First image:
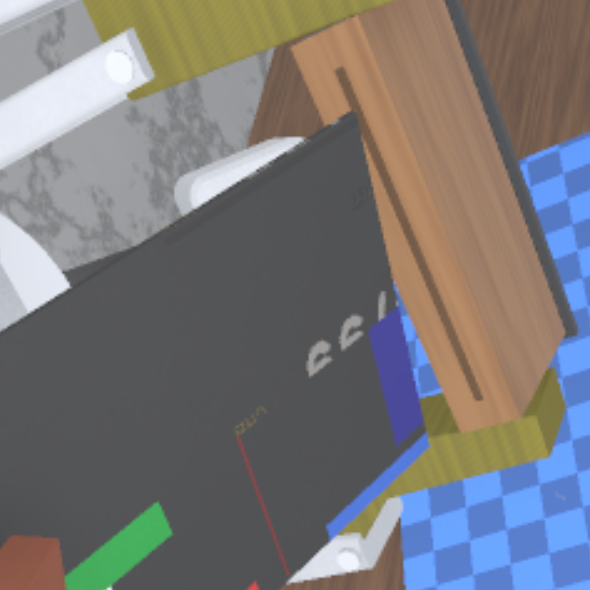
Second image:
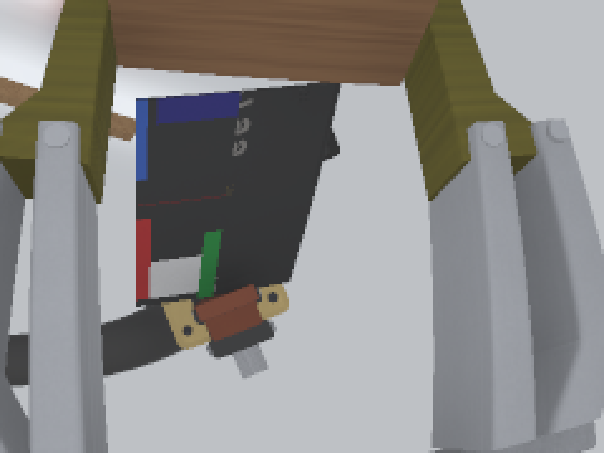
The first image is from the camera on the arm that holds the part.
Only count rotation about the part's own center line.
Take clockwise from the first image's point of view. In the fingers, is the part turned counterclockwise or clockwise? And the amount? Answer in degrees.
14° counterclockwise
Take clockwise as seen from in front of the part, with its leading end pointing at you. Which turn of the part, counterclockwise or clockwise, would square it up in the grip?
Counterclockwise
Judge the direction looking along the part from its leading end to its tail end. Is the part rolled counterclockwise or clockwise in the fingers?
Clockwise
